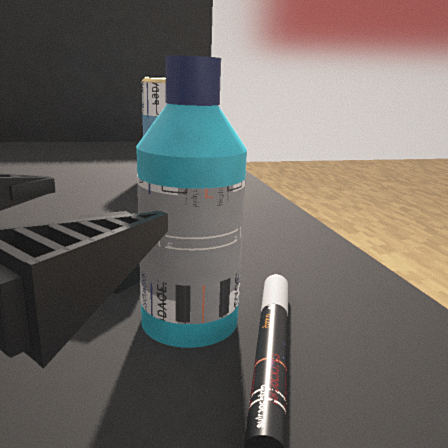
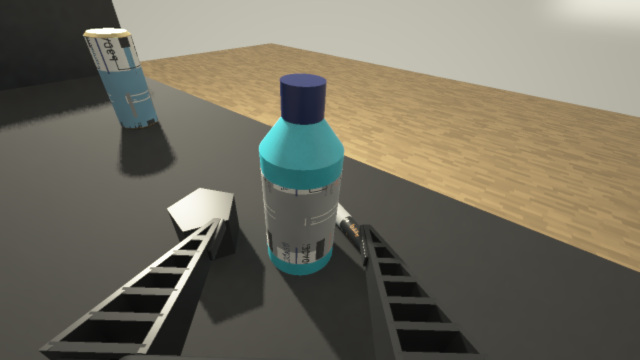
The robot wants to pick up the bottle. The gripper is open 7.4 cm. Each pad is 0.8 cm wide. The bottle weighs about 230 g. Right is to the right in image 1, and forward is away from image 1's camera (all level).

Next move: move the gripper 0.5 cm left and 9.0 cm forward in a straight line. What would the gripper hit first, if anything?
The bottle
